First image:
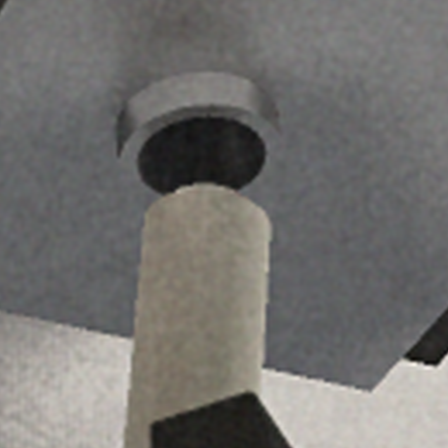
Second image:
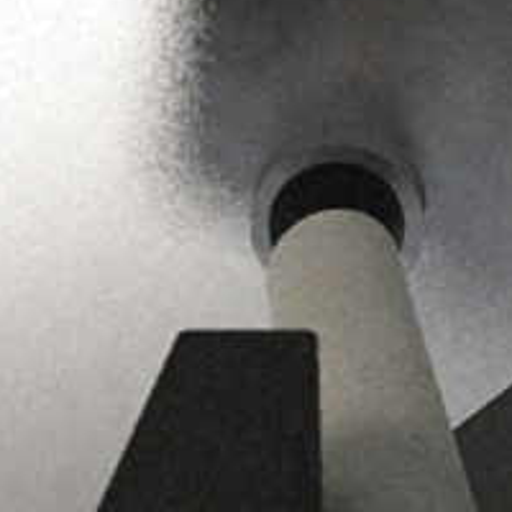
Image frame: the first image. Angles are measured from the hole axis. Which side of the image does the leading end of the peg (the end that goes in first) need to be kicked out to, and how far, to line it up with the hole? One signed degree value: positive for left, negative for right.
10.2°

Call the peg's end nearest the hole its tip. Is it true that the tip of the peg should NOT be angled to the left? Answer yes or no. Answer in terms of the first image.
no

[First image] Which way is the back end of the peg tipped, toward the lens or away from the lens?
Away from the lens
